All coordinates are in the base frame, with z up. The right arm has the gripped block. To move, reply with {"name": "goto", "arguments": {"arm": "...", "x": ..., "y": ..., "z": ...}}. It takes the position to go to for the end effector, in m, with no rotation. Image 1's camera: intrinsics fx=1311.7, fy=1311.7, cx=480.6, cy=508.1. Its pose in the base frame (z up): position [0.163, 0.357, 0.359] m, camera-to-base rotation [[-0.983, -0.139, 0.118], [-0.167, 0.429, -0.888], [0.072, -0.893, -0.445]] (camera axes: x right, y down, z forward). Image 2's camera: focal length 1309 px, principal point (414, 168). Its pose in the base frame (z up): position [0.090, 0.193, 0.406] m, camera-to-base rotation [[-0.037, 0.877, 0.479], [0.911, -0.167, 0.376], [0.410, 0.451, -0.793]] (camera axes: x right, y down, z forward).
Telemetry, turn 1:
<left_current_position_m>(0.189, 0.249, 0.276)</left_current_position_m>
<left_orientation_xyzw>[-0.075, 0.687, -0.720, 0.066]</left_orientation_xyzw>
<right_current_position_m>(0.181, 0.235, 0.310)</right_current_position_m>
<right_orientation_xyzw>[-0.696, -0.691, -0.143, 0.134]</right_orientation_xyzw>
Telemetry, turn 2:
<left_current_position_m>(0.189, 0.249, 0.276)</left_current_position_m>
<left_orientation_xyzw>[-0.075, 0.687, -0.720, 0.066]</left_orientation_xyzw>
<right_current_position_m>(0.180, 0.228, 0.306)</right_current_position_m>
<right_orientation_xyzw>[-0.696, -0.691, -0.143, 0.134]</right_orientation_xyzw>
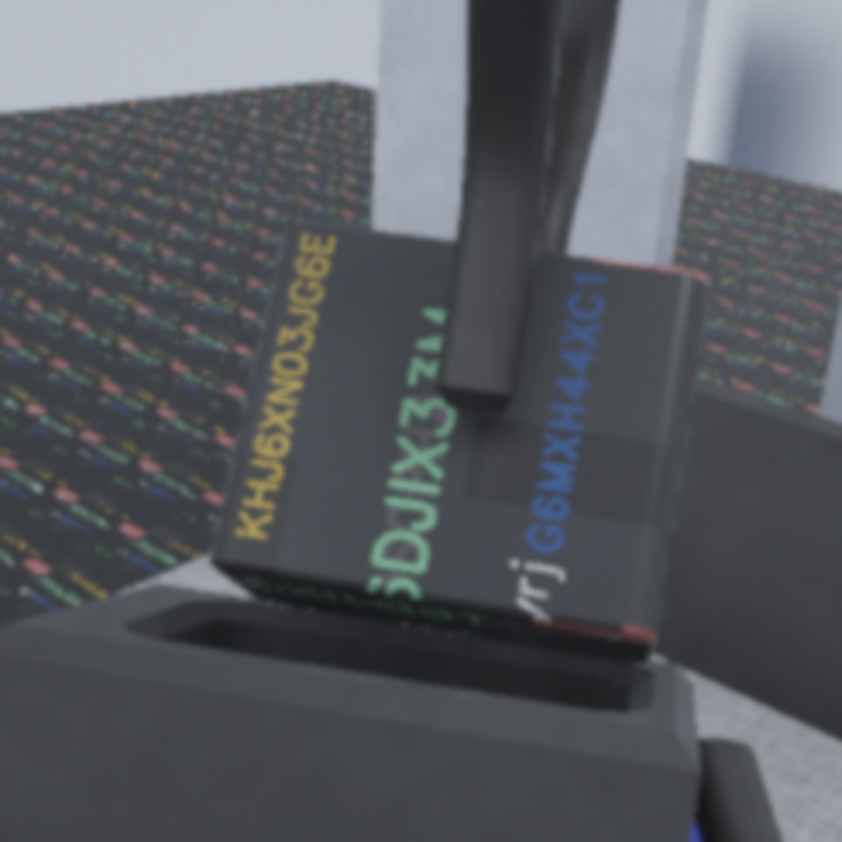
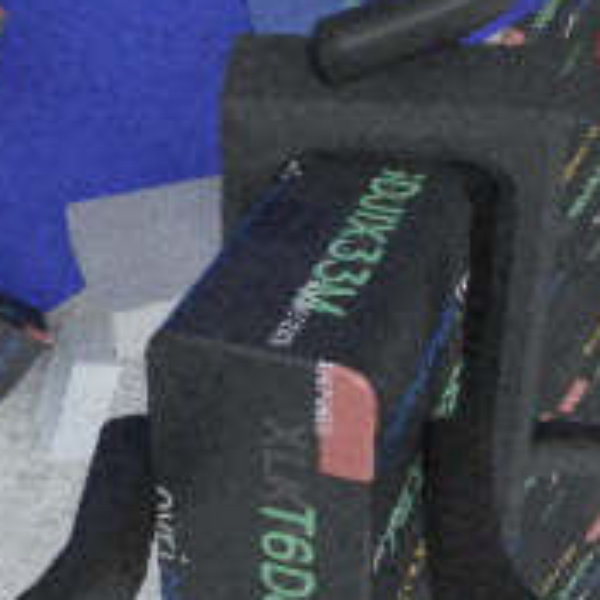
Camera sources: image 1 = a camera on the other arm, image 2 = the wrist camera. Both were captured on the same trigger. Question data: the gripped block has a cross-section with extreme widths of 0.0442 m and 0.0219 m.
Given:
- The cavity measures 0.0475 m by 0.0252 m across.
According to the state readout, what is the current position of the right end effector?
(0.180, 0.228, 0.306)
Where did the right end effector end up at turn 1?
(0.181, 0.235, 0.310)
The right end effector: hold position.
{"name": "goto", "arguments": {"arm": "right", "x": 0.180, "y": 0.228, "z": 0.306}}
